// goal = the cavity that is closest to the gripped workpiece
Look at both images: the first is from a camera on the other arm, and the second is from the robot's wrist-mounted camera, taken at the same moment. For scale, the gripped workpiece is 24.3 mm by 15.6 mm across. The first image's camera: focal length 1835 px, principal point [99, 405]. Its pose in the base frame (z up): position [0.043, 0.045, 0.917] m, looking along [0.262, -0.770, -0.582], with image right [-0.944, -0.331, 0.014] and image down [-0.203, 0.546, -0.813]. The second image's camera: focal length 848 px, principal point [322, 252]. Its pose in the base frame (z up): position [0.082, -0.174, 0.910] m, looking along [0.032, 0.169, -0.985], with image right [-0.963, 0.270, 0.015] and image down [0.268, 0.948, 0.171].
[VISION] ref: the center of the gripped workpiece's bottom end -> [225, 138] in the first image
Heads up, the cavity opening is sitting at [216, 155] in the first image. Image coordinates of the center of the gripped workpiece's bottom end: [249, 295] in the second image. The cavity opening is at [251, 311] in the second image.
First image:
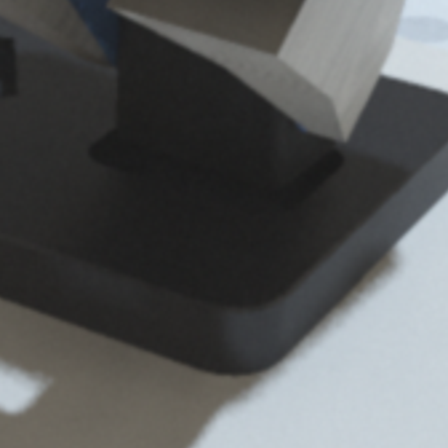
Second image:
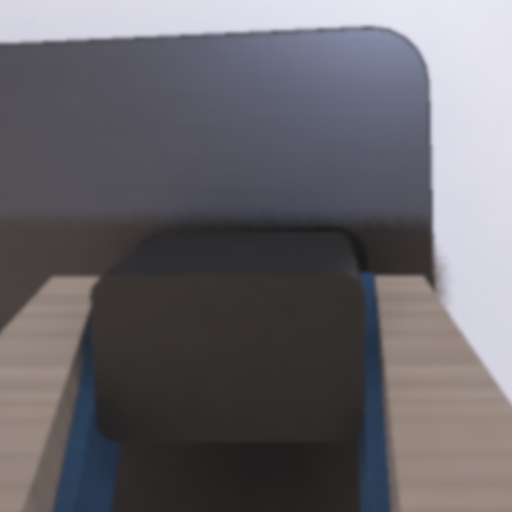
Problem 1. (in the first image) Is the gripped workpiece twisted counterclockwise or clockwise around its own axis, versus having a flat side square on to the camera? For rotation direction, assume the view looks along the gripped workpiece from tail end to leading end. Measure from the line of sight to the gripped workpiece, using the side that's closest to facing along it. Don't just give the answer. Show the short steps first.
Across its leading end, its midline runs from [144, 112] to [310, 166]
Square to the camera, that would run from [128, 133] to [323, 143]
So it's rolled about 30° clockwise
Answer: Clockwise
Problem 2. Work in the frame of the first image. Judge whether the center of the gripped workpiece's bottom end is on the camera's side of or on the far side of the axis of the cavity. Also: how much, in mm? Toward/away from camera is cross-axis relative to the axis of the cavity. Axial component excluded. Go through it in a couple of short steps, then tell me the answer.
The first image: leading end at [225, 138], cavity at [216, 155]
The second image: leading end at [249, 295], cavity at [251, 311]
Let g be the gap along the axis, d the offset away from the first image's camera, and s the offset to the right in the first image
s ≈ 1.0 mm
In the first image it looks 2.1 mm out along the axis: 0.89 g + 0.47 d = 2.1
In the second image it looks -1.7 mm out along the axis: 0.25 g - 0.67 d - 0.7 s = -1.7
Solving: g = 1.3 mm, d = 2.0 mm
Answer: Far side, 2.0 mm
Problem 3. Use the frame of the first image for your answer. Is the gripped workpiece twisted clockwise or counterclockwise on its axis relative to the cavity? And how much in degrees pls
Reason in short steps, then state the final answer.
Across its leading end, its midline runs from [144, 112] to [310, 166]
Matched to the cavity, that would run from [142, 114] to [312, 164]
So it's rolled about 3° clockwise
Answer: Clockwise, 3°
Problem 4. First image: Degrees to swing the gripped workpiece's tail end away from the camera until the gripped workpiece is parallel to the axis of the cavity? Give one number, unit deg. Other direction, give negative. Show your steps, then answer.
If it were straight, the gripped workpiece would be seen about 63° from end-on
It's seen about 63° from end-on
Its tail end leans 63 - 63 = 0°
Answer: 0
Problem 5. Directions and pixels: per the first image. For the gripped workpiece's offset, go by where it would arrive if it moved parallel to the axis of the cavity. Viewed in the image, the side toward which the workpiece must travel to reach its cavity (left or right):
Left
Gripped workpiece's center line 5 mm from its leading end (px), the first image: [227, 102]
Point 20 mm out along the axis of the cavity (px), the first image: [224, 3]
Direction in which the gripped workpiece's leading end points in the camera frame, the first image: [-0.01, 0.81, 0.58]
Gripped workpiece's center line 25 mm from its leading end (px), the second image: [230, 356]
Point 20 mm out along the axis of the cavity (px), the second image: [237, 360]
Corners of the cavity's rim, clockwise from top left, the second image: [125, 235], [366, 224], [372, 384], [139, 396]
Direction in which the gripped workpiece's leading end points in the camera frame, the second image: [-0.02, -0.17, 0.99]
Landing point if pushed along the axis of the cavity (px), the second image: [250, 293]
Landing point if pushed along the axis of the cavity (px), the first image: [224, 147]
